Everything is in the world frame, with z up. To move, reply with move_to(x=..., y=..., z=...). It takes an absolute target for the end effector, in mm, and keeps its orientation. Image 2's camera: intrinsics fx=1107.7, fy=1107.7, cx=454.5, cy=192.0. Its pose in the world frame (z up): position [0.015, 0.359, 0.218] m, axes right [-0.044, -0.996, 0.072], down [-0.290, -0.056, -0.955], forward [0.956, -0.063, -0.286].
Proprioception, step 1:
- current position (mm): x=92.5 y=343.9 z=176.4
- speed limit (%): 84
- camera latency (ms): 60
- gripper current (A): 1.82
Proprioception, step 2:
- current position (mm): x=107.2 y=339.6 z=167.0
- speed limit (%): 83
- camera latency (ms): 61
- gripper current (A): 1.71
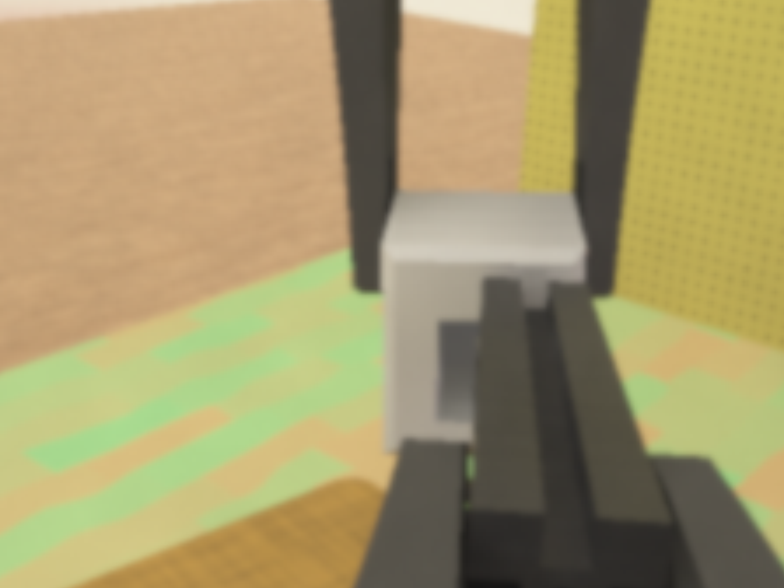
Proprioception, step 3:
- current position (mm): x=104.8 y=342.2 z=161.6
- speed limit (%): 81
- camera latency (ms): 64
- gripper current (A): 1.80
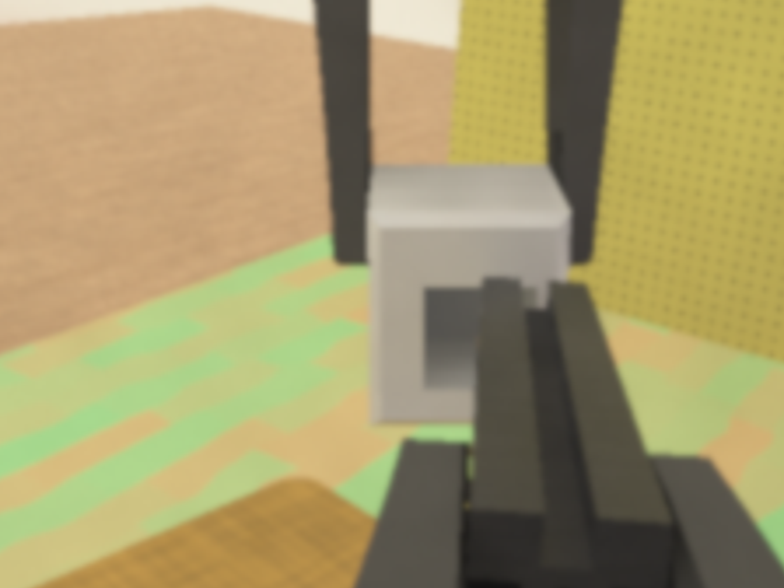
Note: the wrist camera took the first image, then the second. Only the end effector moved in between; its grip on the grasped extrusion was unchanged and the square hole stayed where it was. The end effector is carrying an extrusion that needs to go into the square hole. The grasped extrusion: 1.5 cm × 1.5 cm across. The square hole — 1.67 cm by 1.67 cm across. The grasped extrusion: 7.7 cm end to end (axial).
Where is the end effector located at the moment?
x=104.8 y=342.2 z=161.6
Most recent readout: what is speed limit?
81%
